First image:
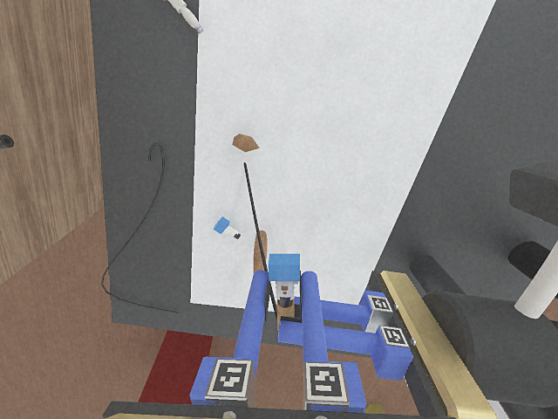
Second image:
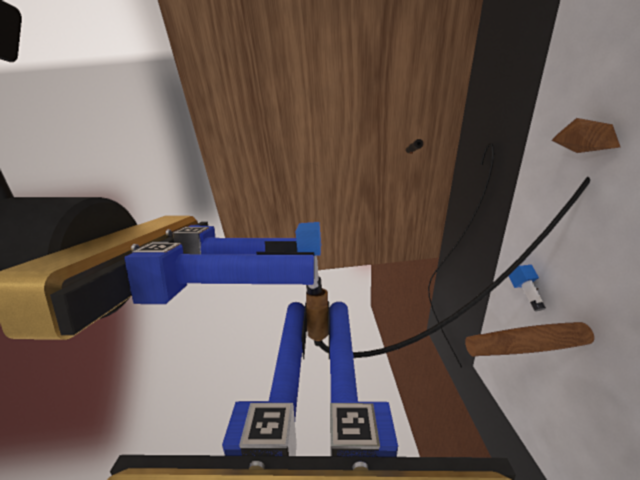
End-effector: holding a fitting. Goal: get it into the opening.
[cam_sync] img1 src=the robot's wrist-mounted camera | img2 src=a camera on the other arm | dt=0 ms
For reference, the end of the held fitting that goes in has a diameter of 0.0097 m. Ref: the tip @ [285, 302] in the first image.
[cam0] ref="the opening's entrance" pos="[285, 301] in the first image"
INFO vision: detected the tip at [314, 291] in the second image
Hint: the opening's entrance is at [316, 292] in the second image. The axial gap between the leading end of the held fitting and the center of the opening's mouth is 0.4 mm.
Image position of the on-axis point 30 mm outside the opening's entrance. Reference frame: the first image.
[284, 269]

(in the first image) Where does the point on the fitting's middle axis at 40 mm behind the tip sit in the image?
[284, 260]

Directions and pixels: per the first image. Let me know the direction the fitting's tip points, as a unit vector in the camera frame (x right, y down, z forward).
[0.03, 0.89, 0.45]

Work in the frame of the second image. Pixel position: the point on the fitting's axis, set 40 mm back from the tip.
[308, 228]

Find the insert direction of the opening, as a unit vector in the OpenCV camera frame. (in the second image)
[0.02, 0.96, 0.26]

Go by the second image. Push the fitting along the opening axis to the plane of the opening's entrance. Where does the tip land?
[314, 292]

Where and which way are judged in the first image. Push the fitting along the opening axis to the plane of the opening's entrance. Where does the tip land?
[285, 302]

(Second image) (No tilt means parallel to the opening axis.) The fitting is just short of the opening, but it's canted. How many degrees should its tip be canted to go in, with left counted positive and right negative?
+4°

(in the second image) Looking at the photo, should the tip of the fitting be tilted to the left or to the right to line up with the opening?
To the left.

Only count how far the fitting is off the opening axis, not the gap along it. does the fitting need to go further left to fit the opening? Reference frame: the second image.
no
